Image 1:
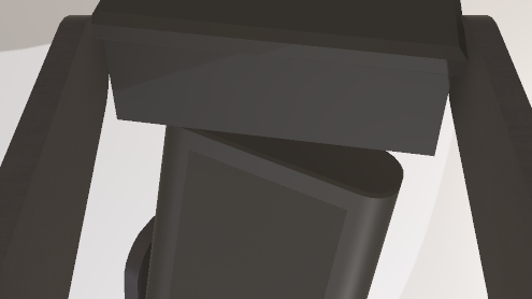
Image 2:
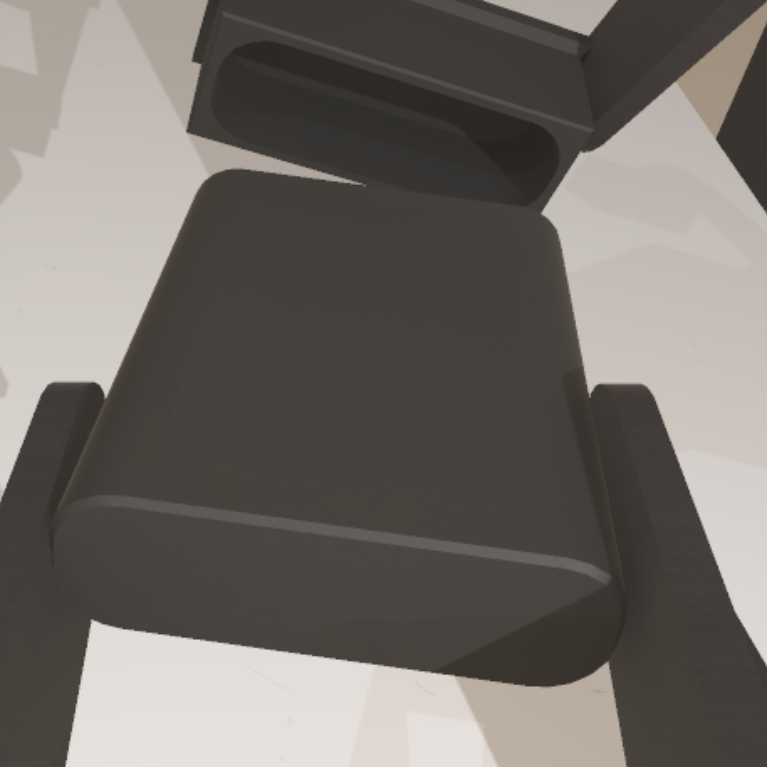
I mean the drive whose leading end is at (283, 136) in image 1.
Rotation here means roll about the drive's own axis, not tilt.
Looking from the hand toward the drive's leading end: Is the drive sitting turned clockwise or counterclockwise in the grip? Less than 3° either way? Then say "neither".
clockwise
